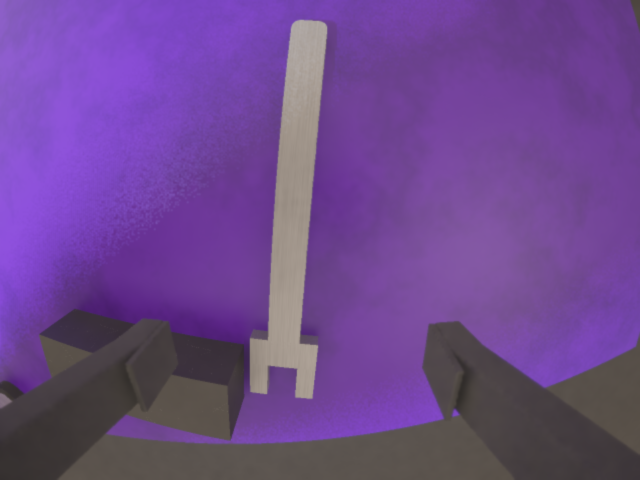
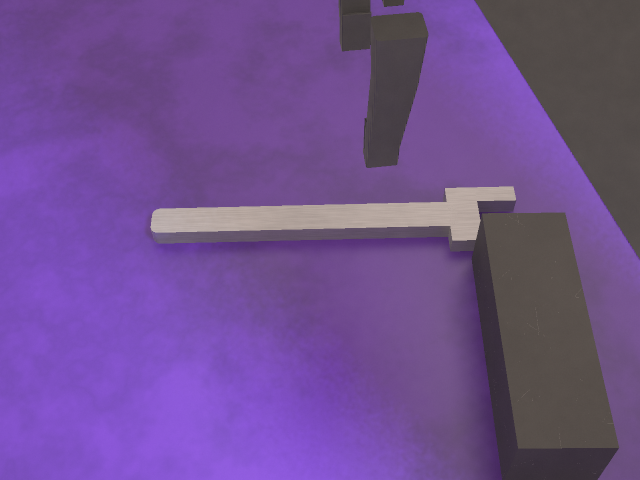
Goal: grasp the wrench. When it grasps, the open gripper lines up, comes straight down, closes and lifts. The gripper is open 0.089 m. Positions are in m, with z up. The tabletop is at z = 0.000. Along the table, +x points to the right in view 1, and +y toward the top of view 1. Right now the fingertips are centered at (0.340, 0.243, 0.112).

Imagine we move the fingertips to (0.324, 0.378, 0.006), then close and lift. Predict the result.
It swings in the fingers, since they grip too far from its center of mass.

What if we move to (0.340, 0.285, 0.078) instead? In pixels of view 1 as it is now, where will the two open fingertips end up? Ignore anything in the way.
(194, 211) and (410, 209)

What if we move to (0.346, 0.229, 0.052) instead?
(233, 309) and (400, 308)
